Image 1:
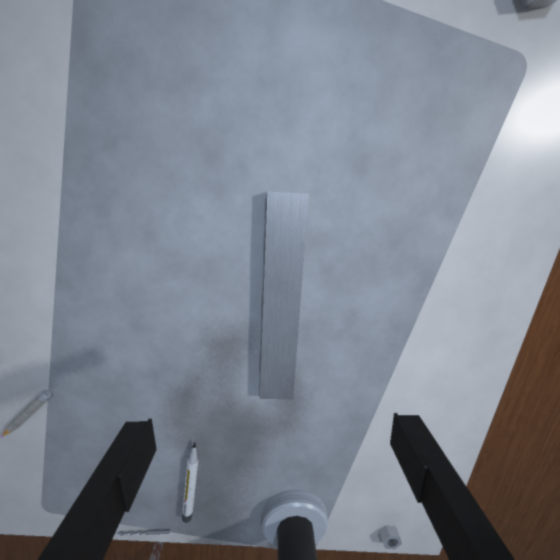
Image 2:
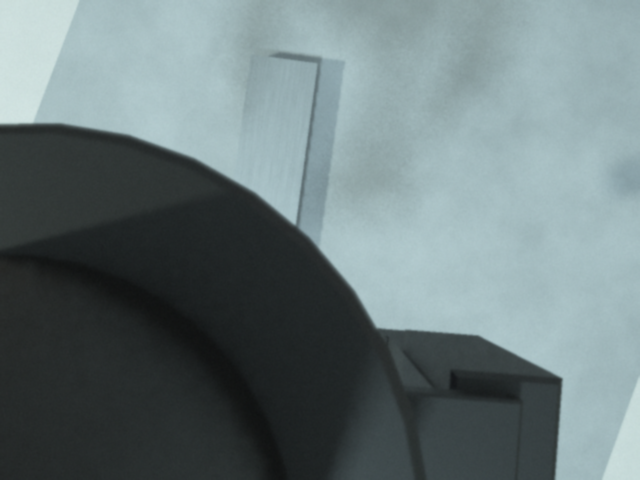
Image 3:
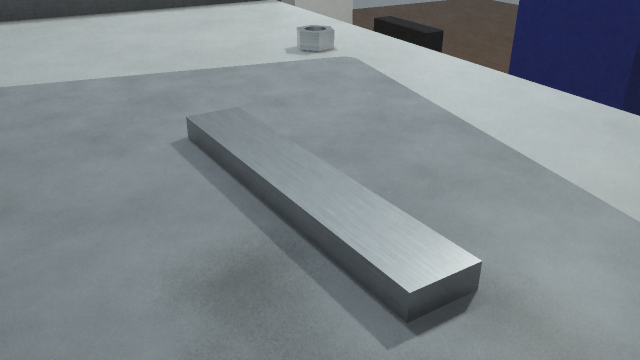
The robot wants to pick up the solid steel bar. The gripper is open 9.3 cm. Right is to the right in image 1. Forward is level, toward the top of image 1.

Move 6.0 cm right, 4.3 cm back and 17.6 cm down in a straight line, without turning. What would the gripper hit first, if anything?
Nothing
